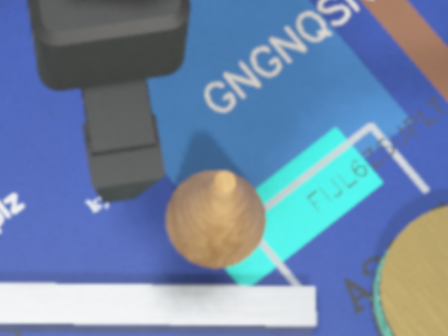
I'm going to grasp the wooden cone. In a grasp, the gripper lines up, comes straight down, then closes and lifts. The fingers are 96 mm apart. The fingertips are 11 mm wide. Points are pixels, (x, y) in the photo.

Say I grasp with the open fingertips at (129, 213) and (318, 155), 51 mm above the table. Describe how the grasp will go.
It's held firmly, and lifts cleanly.
